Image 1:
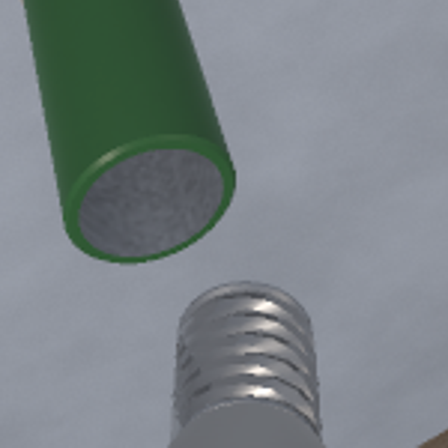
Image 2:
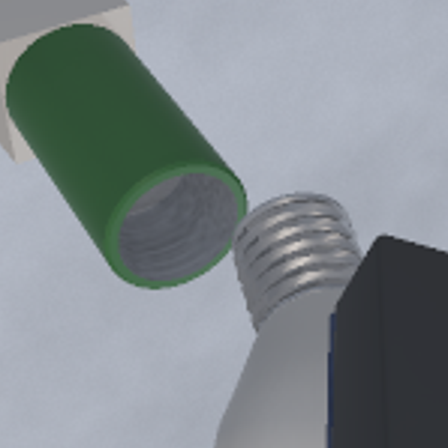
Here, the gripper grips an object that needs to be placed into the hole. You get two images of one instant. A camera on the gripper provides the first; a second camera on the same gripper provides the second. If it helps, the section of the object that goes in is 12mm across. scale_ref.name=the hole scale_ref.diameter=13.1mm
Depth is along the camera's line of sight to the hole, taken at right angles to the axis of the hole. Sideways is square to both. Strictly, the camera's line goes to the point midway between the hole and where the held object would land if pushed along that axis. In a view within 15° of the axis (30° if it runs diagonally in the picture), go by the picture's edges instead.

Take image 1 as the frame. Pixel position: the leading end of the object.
(245, 333)
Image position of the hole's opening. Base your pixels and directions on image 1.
(152, 203)
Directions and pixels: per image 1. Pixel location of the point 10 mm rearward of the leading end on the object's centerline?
(246, 440)
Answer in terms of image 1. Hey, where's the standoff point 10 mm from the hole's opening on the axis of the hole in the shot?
(178, 305)
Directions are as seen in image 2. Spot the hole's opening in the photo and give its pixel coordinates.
(179, 228)
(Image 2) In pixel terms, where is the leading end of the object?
(289, 230)
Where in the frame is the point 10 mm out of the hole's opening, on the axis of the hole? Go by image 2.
(222, 286)
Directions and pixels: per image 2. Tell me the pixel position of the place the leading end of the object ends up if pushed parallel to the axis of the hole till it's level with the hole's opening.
(244, 176)
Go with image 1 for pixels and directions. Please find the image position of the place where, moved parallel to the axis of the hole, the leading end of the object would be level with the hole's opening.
(216, 234)
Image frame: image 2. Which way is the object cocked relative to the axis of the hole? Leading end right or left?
Right
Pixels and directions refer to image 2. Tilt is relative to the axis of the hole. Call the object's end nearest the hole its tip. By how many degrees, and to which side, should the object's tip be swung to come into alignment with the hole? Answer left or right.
17 degrees, left
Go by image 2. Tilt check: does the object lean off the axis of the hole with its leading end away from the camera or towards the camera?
Towards
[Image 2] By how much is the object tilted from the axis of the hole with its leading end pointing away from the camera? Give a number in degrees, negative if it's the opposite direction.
-5
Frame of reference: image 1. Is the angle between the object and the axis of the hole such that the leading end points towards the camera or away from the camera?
Away
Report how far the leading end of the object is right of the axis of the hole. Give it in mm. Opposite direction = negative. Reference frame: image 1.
4.7
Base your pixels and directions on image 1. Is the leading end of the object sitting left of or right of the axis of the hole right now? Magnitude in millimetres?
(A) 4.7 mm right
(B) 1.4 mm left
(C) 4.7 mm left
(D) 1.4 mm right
A
